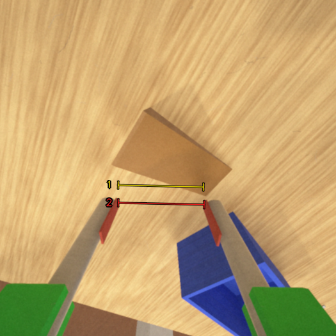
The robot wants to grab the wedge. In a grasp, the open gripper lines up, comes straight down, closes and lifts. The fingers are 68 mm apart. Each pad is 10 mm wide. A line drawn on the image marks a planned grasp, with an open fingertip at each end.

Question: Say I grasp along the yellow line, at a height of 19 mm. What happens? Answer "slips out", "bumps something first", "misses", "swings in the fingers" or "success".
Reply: slips out
